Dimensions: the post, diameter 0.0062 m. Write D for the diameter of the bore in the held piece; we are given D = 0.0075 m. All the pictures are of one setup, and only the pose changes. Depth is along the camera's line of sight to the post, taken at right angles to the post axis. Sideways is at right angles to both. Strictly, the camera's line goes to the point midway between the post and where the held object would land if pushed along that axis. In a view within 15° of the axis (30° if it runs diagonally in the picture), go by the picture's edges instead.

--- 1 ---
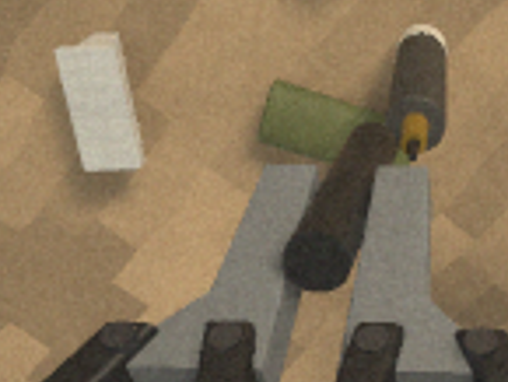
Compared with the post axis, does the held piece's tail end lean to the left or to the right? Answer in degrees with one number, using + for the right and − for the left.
-5.2
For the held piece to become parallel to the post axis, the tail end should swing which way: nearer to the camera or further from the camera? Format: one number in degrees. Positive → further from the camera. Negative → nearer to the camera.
0.8
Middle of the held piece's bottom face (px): (372, 145)
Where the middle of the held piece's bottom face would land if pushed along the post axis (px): (374, 138)

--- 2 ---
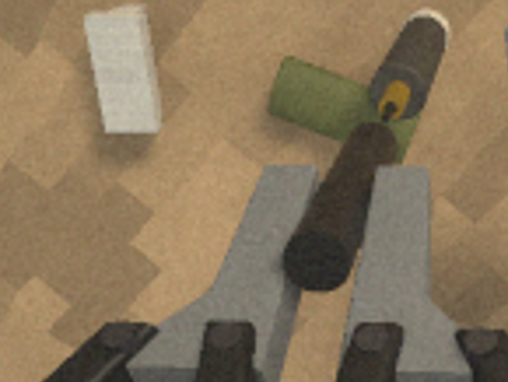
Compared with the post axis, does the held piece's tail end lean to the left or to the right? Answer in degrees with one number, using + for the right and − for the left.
0.0
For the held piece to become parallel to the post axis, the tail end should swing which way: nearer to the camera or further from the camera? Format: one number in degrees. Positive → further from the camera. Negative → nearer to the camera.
0.0
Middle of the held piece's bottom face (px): (372, 145)
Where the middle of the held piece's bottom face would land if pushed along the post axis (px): (385, 118)

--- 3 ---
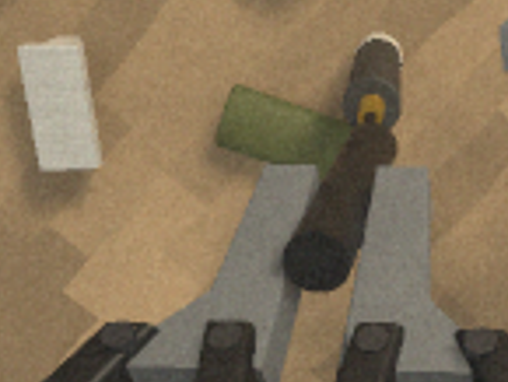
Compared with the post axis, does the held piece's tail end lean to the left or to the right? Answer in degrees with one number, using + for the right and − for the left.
-6.9
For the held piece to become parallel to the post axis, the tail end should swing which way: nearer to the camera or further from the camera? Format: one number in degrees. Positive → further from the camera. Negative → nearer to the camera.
-5.3
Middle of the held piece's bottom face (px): (372, 145)
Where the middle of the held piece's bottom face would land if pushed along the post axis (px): (375, 126)

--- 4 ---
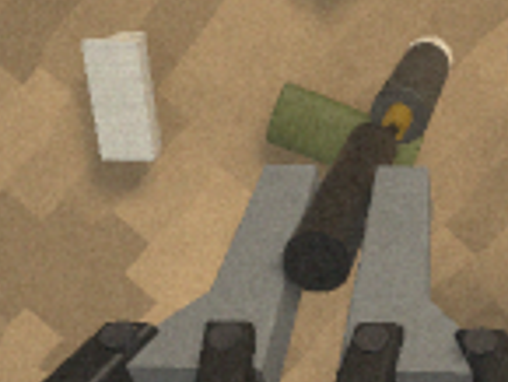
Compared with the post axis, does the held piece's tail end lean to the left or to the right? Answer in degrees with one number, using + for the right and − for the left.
1.4
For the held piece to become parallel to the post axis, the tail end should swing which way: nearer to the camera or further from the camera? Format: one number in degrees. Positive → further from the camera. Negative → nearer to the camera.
-2.4
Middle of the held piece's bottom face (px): (372, 145)
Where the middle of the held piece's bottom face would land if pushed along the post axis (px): (381, 130)

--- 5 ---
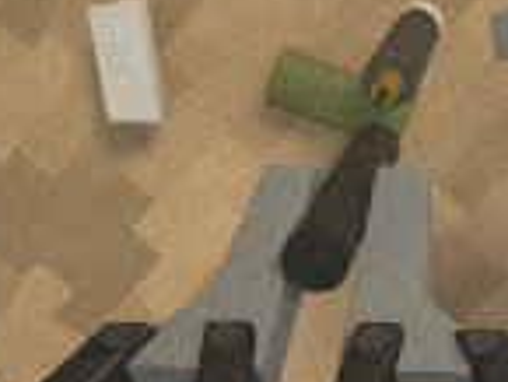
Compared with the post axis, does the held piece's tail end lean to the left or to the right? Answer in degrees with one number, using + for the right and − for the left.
-1.0
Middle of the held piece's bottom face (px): (375, 146)
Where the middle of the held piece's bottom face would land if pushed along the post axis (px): (394, 105)

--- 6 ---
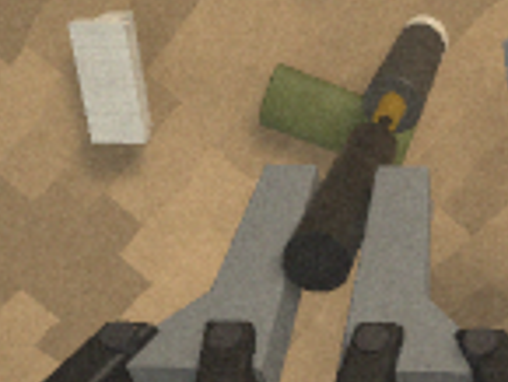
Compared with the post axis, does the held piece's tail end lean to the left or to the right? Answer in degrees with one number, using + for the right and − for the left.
0.0
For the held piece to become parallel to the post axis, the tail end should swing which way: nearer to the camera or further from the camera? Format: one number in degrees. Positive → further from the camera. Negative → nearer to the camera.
0.0
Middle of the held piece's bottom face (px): (372, 145)
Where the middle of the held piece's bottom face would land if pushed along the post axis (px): (379, 131)

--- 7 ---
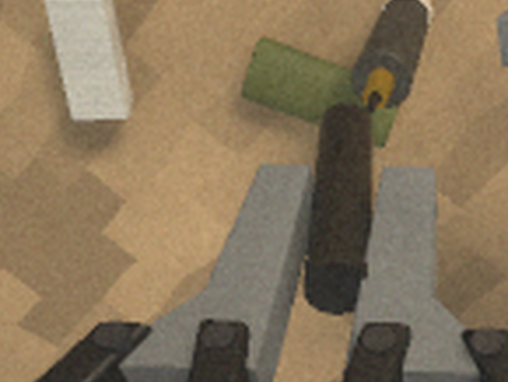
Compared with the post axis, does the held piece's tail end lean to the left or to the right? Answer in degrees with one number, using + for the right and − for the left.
9.7
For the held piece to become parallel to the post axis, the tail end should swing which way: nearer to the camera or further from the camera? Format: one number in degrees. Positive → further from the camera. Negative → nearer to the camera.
-5.1
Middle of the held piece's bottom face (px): (346, 125)
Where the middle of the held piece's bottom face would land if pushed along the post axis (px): (353, 107)

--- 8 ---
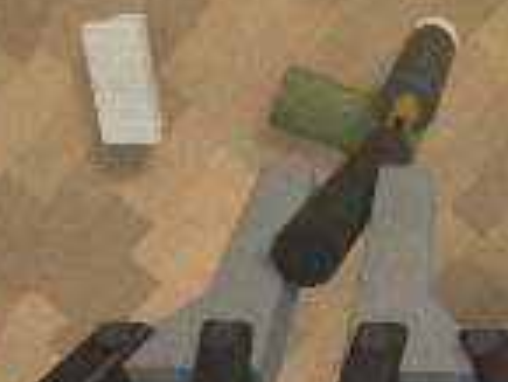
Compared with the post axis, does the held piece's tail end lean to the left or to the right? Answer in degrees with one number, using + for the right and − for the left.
-5.8
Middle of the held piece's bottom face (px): (387, 150)
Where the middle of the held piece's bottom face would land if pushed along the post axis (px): (394, 134)
